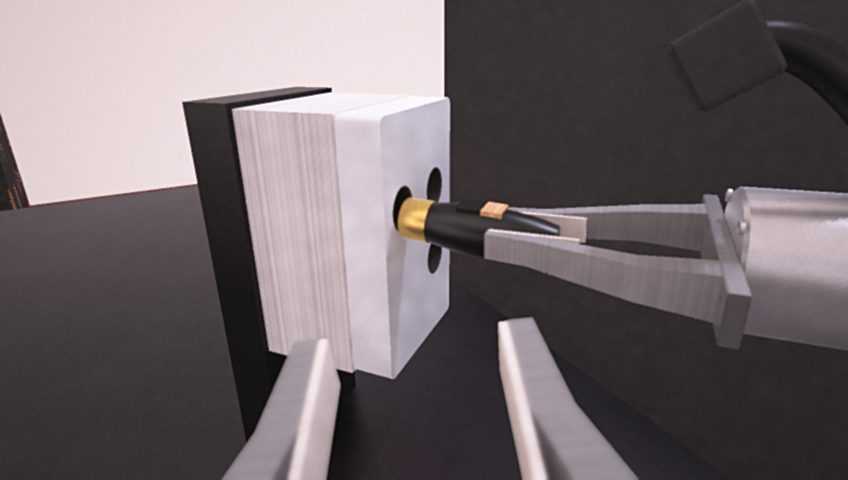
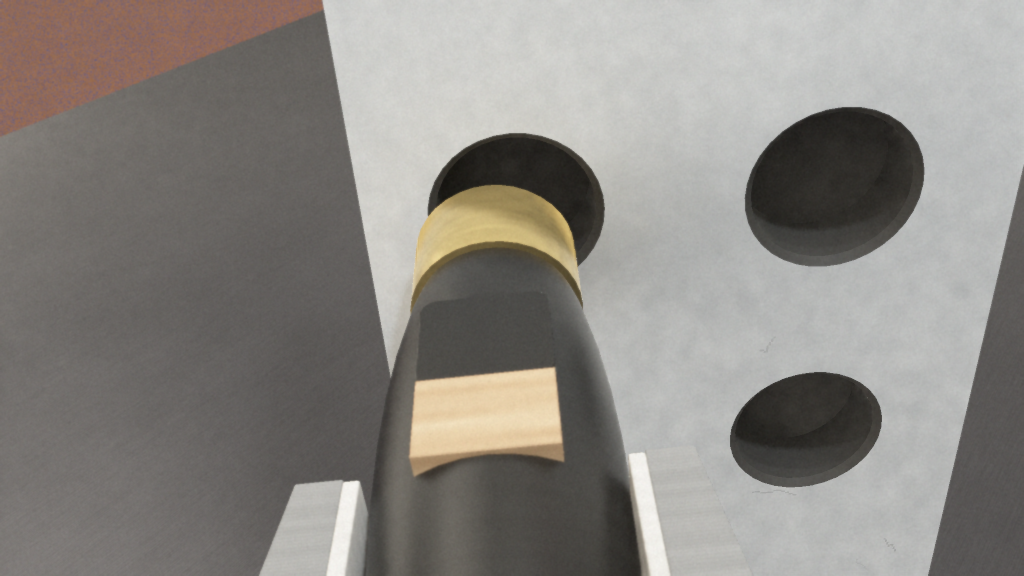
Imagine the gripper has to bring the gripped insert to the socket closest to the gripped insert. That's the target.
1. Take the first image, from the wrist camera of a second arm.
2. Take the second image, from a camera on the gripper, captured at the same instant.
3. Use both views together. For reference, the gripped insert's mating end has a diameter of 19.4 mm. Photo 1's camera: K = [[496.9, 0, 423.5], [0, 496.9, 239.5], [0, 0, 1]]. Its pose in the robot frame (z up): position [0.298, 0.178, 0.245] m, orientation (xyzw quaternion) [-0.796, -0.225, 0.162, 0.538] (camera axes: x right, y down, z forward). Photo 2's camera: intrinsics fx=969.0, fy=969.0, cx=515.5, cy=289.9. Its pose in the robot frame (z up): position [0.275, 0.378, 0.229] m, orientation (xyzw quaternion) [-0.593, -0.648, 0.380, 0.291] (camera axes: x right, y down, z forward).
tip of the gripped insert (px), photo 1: (406, 217)
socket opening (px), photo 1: (403, 208)
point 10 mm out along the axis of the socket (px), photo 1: (422, 211)
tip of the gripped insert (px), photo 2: (495, 250)
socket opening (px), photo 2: (516, 215)
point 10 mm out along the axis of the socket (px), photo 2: (518, 256)
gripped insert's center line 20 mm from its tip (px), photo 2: (498, 354)
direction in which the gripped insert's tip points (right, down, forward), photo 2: [-0.03, -0.58, 0.81]
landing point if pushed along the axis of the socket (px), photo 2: (495, 238)
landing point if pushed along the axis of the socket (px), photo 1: (400, 216)
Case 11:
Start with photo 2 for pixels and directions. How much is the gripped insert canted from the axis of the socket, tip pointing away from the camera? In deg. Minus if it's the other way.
-3
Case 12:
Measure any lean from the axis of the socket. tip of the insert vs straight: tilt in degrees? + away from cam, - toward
-3°
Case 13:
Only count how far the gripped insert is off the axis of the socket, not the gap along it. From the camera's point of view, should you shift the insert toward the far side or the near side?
The near side
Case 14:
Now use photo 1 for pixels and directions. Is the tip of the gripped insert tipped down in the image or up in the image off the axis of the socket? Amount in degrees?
3° up
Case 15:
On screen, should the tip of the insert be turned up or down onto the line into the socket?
down
